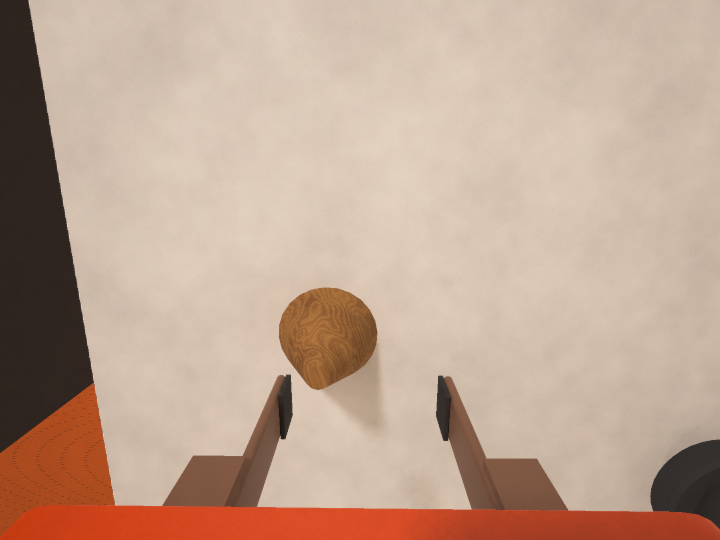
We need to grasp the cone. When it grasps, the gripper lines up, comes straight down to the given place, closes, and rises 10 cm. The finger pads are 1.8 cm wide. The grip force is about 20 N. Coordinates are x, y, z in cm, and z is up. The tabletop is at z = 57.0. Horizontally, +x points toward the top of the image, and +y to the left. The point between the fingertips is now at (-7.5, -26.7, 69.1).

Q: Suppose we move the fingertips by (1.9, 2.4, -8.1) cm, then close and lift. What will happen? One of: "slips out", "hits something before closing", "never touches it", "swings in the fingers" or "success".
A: never touches it
